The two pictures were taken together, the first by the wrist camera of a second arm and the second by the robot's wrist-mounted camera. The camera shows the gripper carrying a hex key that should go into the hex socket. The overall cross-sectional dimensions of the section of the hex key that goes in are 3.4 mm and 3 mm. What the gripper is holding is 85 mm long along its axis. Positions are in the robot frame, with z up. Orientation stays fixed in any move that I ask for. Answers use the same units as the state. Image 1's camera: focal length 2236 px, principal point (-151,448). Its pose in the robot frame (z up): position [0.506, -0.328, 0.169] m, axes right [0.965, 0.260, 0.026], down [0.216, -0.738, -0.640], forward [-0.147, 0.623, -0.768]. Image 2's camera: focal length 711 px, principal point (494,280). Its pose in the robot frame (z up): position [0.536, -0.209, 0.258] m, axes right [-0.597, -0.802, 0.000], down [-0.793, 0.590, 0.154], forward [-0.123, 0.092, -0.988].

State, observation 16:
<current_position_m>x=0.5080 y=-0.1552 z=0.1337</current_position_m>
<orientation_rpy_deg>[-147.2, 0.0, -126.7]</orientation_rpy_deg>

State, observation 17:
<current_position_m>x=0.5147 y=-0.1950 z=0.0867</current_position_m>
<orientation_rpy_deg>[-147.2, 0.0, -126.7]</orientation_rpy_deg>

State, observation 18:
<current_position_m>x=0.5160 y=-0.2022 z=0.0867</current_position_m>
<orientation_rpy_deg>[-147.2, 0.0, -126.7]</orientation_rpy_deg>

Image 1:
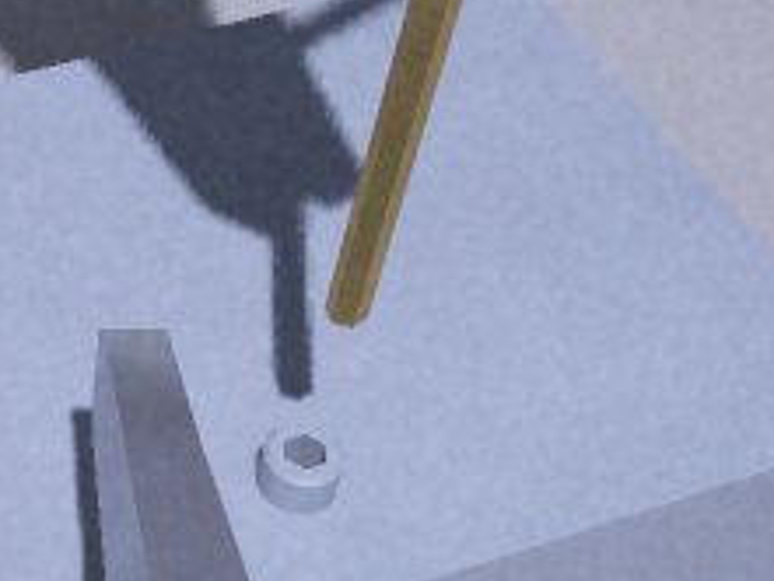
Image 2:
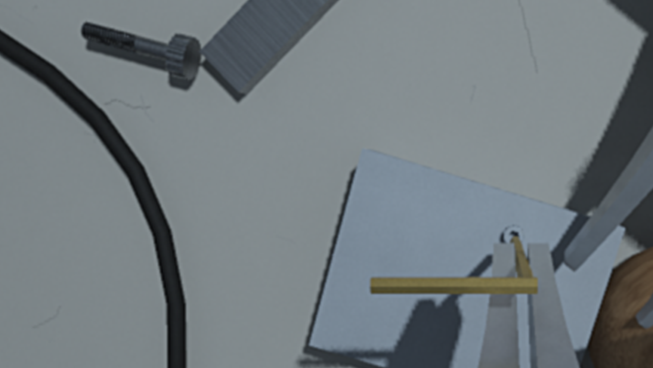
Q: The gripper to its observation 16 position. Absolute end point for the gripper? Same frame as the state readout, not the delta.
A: x=0.5080 y=-0.1552 z=0.1337

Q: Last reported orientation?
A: [-147.2, 0.0, -126.7]
